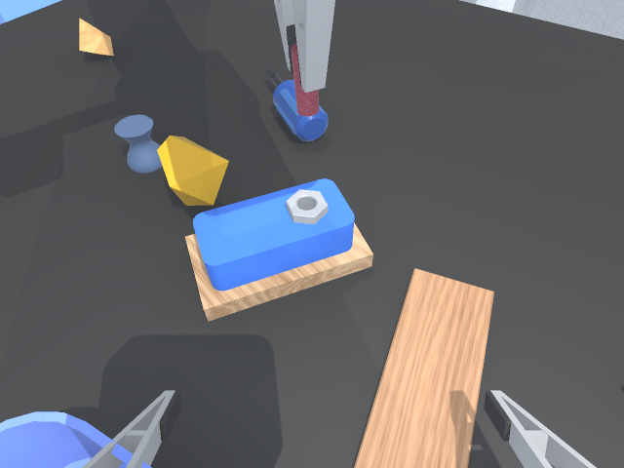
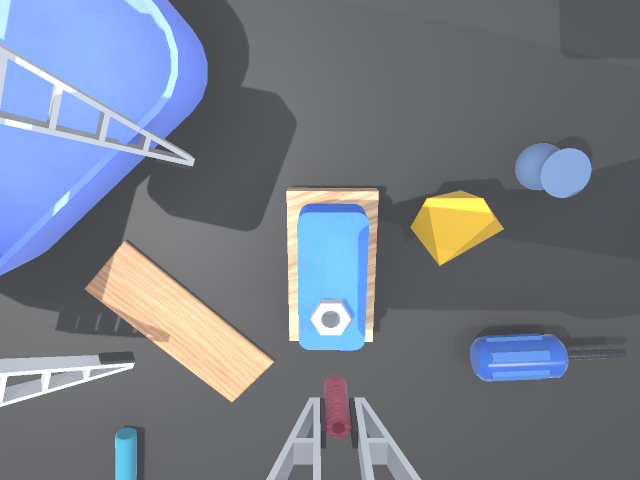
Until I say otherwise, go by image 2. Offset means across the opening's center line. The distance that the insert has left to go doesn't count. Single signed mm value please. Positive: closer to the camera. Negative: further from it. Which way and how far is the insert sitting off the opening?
-2.2

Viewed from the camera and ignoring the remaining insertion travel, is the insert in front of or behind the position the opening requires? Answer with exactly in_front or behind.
behind

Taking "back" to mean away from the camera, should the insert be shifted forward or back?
forward

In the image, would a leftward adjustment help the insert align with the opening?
Yes

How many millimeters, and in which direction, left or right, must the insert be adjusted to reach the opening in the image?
0.8 mm, left

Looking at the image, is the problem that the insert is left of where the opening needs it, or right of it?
It's right of it.

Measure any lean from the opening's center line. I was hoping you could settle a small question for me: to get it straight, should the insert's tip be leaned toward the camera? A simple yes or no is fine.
Yes
